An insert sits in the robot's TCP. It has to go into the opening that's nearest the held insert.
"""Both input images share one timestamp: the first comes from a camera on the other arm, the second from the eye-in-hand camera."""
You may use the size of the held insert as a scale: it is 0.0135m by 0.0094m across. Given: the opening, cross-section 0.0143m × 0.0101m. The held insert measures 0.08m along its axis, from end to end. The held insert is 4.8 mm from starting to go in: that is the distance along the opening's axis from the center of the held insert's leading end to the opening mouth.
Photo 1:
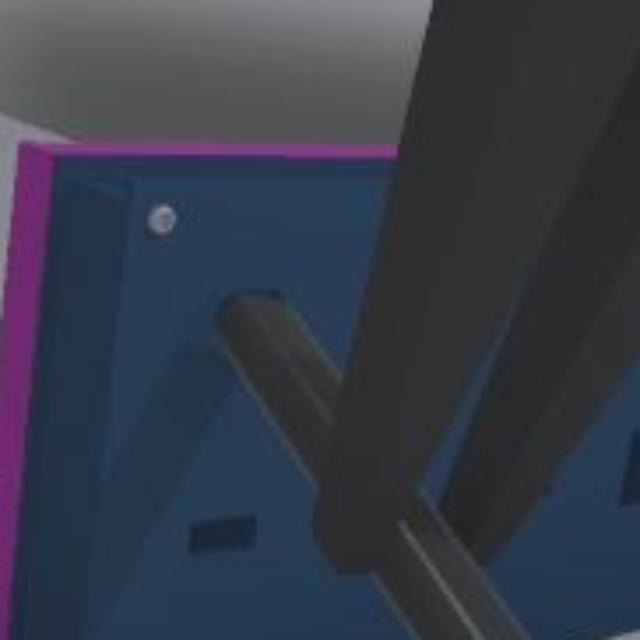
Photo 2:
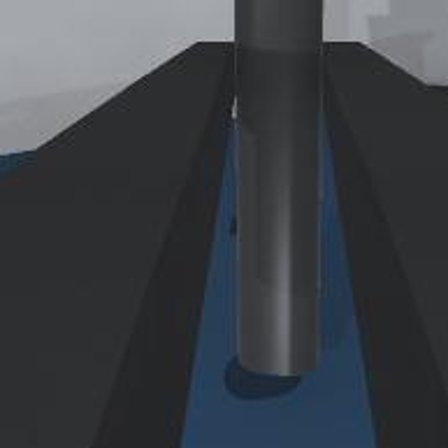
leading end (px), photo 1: (254, 323)
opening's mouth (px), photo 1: (251, 320)
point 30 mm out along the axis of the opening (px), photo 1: (382, 374)
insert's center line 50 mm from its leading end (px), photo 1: (404, 541)
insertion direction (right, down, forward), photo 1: [-0.64, -0.26, 0.72]
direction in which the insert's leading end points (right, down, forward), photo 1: [-0.41, -0.59, 0.70]
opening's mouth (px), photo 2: (264, 371)
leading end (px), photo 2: (278, 357)
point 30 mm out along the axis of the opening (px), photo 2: (227, 254)
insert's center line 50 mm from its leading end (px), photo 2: (278, 69)
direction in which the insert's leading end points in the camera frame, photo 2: [0.00, 0.98, 0.21]
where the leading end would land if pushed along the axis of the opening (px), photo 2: (283, 374)
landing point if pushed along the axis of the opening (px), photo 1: (235, 315)
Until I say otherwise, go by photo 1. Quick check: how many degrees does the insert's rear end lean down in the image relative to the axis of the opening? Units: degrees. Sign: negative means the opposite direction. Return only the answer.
22.6
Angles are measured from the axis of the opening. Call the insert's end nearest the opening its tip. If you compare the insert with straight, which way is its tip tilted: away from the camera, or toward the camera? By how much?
Away from the camera, 3.0 degrees
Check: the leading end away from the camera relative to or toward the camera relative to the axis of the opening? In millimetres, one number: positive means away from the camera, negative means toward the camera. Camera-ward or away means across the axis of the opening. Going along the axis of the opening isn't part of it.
-3
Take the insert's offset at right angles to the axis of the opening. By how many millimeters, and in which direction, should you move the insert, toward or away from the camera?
3 mm away from the camera
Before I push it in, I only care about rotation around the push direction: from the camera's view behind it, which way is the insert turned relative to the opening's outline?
Clockwise
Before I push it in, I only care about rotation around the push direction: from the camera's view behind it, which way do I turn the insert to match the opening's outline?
Counterclockwise
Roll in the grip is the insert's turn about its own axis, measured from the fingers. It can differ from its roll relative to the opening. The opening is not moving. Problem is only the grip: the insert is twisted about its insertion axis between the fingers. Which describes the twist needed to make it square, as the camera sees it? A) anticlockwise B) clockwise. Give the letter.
A
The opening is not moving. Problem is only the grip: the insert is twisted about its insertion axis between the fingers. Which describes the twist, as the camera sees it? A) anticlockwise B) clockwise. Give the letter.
B
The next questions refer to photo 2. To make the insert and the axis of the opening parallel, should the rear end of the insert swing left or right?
left
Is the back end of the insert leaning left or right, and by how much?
Right, 14.6°
